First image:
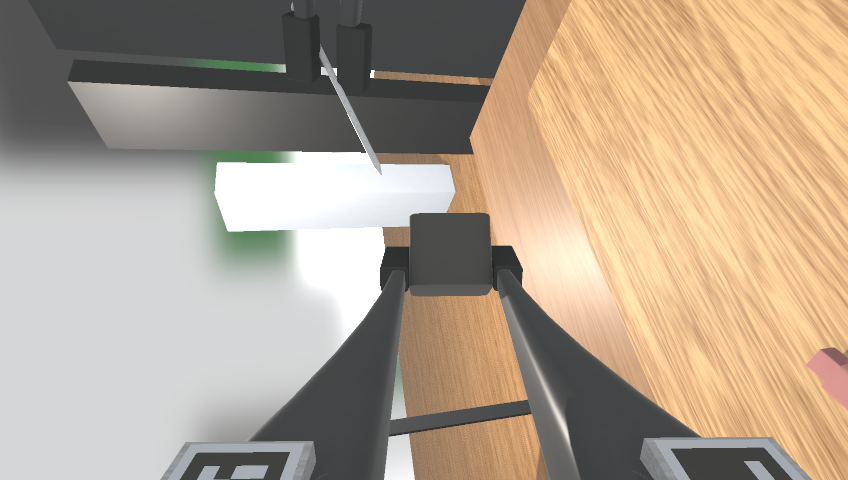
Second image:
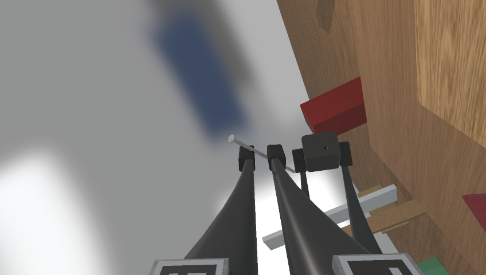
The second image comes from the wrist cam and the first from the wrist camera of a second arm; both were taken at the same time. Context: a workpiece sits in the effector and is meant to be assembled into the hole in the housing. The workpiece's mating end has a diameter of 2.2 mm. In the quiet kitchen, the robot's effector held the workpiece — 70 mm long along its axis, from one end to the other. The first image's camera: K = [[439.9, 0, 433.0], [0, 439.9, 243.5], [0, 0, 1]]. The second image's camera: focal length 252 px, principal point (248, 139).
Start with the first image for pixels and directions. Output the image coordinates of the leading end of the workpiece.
(381, 174)

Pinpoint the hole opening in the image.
(458, 219)

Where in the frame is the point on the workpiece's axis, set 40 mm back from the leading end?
(331, 73)

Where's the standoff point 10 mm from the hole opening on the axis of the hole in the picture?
(457, 194)

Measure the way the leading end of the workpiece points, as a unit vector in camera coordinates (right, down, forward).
[0.44, 0.88, -0.20]

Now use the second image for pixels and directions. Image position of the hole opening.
(325, 147)

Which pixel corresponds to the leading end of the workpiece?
(296, 172)

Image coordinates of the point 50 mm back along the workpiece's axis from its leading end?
(253, 150)

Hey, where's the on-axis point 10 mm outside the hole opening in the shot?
(325, 140)

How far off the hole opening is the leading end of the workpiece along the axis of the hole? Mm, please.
7.6 mm

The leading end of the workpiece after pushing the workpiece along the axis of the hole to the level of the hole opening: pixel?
(297, 176)

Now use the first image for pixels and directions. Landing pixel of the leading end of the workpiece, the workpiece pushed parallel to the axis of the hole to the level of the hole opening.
(380, 197)

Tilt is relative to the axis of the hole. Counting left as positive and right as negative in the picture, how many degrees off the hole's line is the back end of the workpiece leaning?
26°

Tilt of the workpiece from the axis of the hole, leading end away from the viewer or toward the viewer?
away

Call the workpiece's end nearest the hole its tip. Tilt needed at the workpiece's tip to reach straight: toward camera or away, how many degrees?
Toward, 3°

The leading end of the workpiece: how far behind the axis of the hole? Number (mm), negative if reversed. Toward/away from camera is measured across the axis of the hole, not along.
-21.3

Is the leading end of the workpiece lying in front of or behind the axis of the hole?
in front
